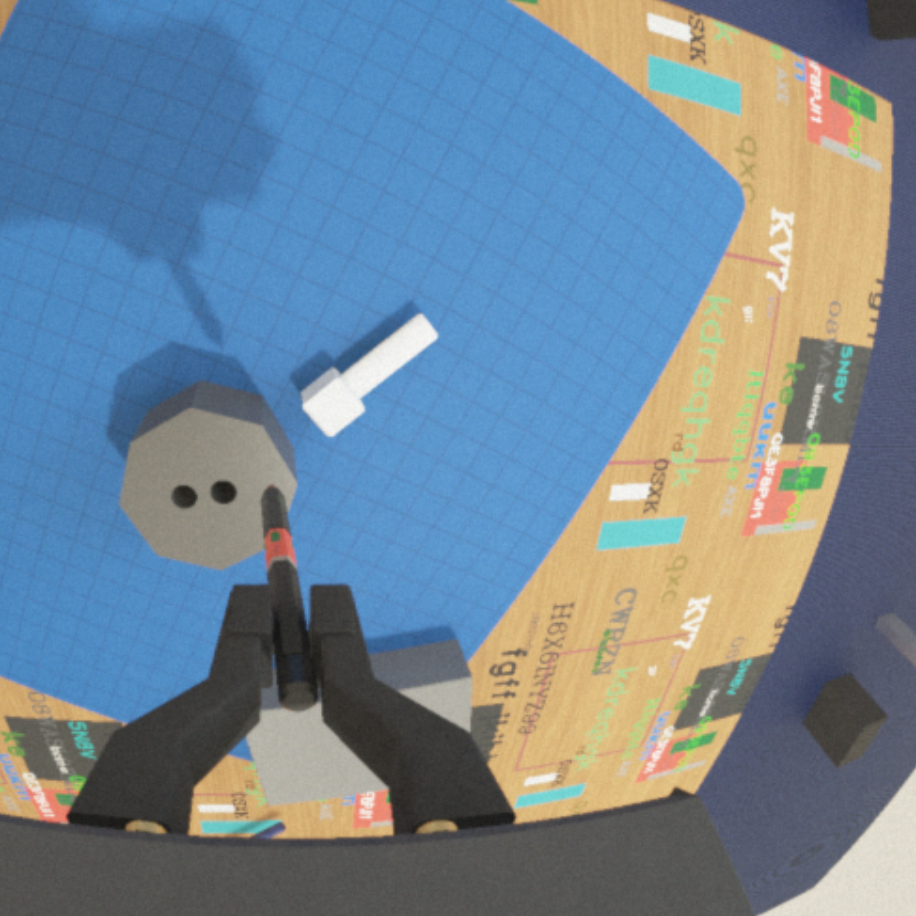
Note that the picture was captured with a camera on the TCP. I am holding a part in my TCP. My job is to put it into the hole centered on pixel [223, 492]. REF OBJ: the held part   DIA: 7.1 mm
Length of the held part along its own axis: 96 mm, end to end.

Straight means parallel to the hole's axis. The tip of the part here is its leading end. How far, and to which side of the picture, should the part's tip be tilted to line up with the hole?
2° to the right
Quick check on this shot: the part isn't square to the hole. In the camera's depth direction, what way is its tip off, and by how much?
Away from the camera, 3°
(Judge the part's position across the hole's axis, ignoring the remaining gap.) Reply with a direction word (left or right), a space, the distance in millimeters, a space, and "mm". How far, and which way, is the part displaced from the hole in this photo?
right 16 mm
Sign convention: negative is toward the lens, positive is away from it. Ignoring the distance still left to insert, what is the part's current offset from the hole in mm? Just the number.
-18
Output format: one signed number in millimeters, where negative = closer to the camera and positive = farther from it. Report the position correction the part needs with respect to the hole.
18
